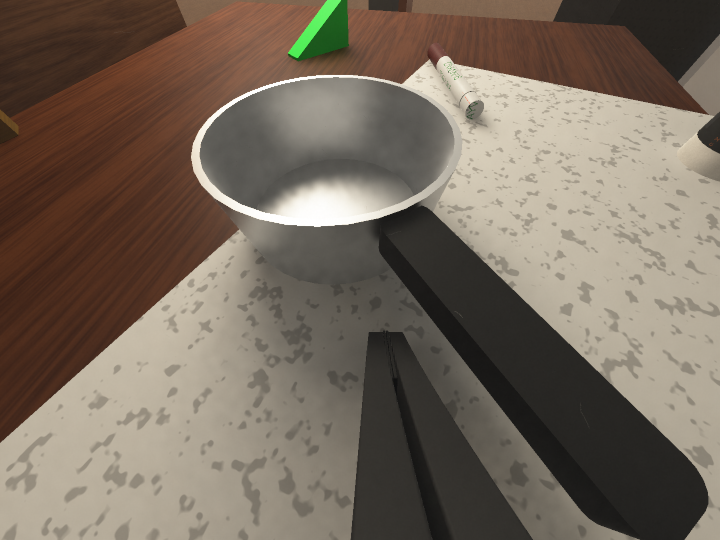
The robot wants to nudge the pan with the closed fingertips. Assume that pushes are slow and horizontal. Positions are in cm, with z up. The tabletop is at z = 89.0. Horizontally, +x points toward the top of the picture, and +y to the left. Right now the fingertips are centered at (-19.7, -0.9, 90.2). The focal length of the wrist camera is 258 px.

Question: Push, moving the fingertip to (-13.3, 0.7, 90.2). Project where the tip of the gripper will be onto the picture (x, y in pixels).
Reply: (350, 230)

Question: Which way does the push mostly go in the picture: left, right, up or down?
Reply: up

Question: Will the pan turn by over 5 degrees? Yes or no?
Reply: No
